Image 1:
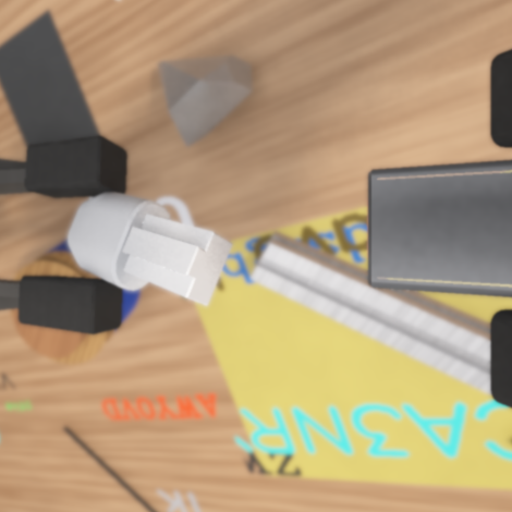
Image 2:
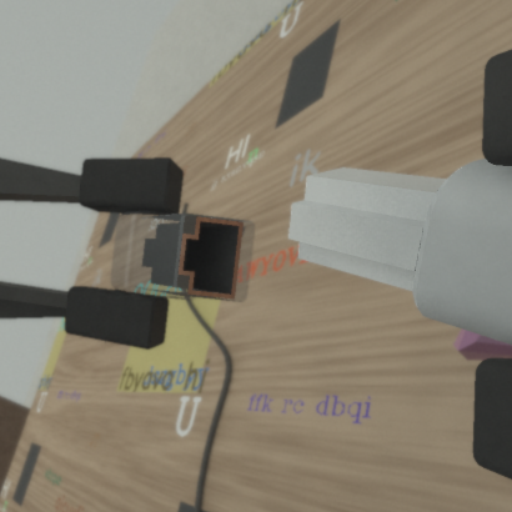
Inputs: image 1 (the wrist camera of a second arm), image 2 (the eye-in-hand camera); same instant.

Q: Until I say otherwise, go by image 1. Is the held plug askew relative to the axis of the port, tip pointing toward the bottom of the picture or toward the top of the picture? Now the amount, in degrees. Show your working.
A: Tip at (210, 270)
30 mm back along its center line: (94, 229)
If it were straight, that would be at (65, 261)
The difference has a component of 32.3 px toward the top of the picture
At about 4.65 px/mm, that's 32.3 / 4.65 = 6.9 mm
Its tail end leans asin(6.9 / 30) = 13° that way, so its tip points toward the bottom of the picture
So: Down, 13°

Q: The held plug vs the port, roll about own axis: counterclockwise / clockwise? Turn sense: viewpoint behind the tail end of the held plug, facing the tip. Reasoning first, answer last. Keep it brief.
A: Across its tip, its midline runs from (197, 302) to (224, 237)
Matched to the port, that would run from (203, 303) to (218, 236)
So it's rolled about 17° counterclockwise
So: Counterclockwise

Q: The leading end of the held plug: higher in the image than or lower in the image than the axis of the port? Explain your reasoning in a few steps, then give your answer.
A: Tip at (210, 270), port at (371, 228)
Gap along the axis ≈ 21.3 mm
Pushed straight in, it lands at (371, 279)
Its miss has a component of 51.1 px toward the bottom of the picture
Scale that way ≈ 7.42 px/mm
Offset = 51.1 / 7.42 = 6.9 mm
So: Lower

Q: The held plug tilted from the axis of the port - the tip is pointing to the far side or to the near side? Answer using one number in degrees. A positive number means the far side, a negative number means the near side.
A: -16

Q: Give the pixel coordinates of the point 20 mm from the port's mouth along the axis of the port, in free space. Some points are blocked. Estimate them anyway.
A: (219, 228)

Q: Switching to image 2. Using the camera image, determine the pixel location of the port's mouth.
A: (215, 258)

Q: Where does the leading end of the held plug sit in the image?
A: (318, 213)

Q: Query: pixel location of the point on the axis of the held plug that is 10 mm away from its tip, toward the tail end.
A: (402, 229)

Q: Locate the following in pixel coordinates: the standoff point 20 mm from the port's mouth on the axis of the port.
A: (305, 262)

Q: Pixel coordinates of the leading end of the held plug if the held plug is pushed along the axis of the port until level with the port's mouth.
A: (219, 219)
